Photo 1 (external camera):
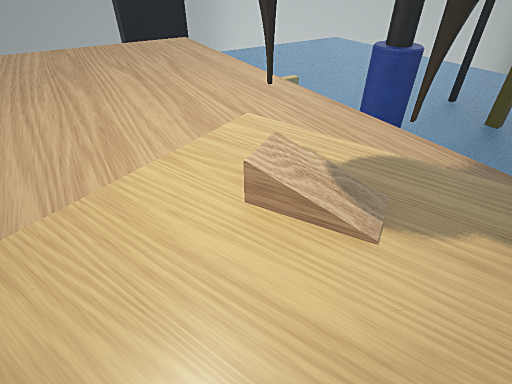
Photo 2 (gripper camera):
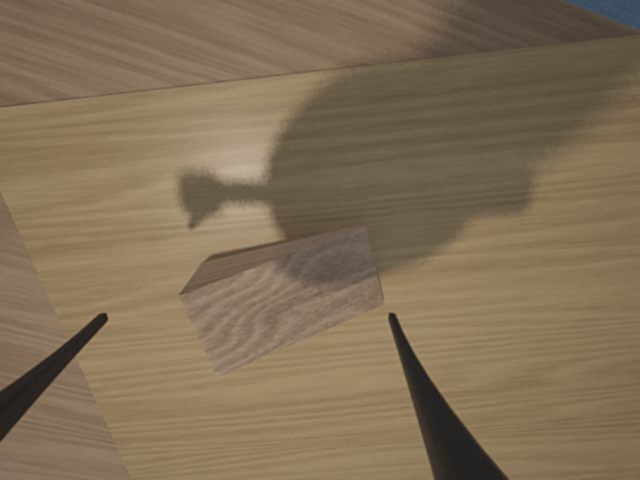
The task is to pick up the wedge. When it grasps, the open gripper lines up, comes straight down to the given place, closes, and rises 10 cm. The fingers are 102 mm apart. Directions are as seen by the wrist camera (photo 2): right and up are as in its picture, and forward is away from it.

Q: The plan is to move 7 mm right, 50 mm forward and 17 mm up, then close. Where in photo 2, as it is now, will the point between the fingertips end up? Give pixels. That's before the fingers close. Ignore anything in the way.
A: (281, 260)

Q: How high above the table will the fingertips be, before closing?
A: 12 mm

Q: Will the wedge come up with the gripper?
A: No.
